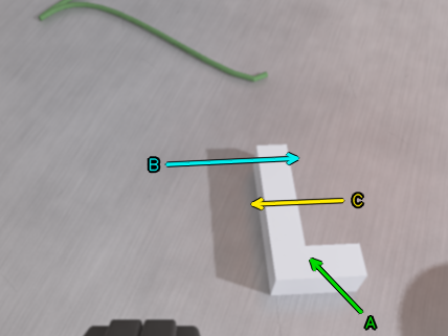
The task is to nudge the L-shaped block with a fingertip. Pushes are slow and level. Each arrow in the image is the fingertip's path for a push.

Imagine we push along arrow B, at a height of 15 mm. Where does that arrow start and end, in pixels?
From (167, 164) to (296, 158)

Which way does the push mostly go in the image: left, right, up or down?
right

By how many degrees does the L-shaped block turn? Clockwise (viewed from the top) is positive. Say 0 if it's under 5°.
37
